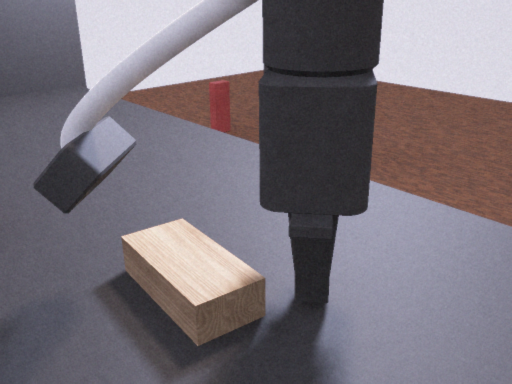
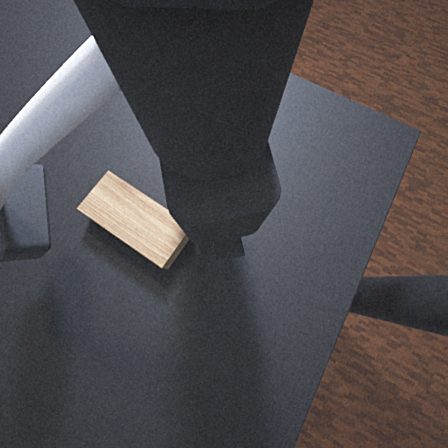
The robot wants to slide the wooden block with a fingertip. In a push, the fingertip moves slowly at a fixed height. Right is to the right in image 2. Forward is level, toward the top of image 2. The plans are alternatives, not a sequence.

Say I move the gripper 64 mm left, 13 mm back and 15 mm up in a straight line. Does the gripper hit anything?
Yes

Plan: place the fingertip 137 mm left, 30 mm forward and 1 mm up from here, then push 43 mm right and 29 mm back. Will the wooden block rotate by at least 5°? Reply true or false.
false

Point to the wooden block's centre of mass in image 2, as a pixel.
(138, 220)

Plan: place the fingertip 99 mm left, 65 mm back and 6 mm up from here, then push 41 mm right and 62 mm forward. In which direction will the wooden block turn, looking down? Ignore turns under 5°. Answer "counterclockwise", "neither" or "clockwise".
counterclockwise

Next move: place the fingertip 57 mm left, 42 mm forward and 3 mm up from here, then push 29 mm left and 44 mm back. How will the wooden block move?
It slides, and turns counterclockwise by about 35° (seen from above).

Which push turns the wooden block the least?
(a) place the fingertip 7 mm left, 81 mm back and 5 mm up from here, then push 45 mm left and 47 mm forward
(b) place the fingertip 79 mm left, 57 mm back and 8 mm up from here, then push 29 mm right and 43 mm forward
(a)

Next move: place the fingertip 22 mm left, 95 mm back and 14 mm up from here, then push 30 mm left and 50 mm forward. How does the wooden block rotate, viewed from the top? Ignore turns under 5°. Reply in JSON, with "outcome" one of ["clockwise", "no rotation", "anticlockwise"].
{"outcome": "no rotation"}

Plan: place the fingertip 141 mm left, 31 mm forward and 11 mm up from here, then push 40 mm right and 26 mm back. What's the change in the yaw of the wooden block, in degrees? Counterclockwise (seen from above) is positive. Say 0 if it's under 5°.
0
